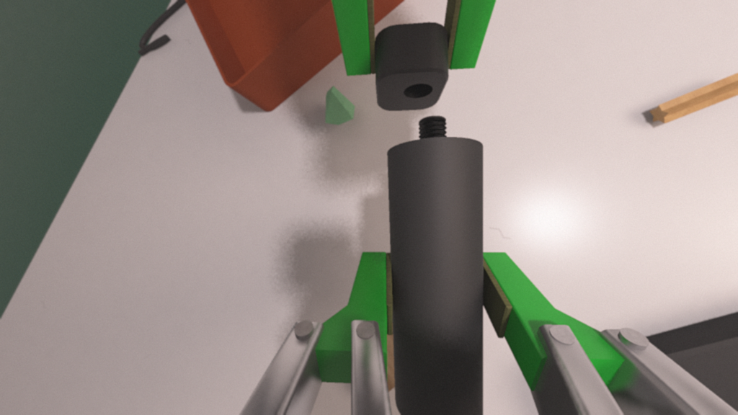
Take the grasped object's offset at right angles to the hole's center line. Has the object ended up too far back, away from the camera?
No
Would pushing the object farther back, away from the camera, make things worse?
No
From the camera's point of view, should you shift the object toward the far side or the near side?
The far side
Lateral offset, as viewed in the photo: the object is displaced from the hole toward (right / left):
Right
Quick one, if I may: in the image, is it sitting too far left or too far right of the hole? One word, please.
right
